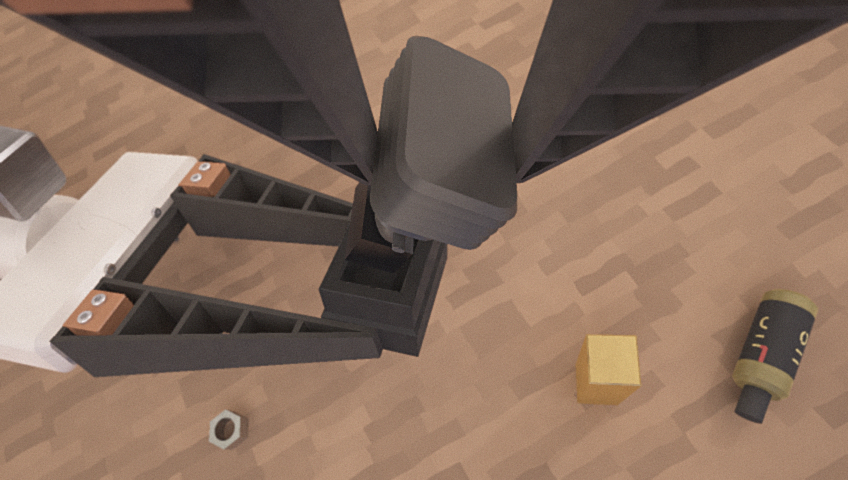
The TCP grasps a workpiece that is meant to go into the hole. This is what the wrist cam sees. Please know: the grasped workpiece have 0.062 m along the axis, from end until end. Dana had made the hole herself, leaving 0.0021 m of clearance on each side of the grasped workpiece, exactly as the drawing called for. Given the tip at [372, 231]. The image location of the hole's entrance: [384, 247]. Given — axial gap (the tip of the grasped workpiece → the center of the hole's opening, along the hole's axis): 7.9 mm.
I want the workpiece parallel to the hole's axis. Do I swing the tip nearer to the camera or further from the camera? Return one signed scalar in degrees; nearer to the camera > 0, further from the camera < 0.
14.3

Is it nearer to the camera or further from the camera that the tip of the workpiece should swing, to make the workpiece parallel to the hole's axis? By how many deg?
14.3° nearer

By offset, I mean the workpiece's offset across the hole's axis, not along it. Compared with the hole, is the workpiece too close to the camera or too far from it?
Too far

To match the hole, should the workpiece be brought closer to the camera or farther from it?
Closer

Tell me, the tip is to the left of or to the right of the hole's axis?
Left

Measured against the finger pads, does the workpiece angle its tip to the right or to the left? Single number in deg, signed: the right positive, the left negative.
-29.0

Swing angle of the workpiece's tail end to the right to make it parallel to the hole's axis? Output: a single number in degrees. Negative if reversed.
-26.9

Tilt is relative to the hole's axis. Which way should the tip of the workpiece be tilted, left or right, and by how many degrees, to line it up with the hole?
Right, 26.9 degrees

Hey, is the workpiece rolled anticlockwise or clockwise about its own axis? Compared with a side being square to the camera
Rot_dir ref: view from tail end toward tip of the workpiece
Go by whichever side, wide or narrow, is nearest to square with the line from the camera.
Anticlockwise

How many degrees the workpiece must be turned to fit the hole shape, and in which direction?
14.0° clockwise

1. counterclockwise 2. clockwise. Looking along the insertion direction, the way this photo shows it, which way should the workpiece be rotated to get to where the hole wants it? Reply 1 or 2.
2

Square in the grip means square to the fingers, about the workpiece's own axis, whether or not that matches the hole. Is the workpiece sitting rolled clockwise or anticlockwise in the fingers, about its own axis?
Clockwise

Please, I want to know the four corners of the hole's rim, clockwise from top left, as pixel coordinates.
[370, 209], [425, 218], [400, 290], [339, 278]

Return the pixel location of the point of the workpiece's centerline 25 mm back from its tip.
[402, 193]

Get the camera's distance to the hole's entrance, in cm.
18.8 cm

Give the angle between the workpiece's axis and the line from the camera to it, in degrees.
37.8

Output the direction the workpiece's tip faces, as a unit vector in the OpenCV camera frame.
[-0.46, 0.47, 0.76]

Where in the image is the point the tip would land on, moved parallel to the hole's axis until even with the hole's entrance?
[374, 246]
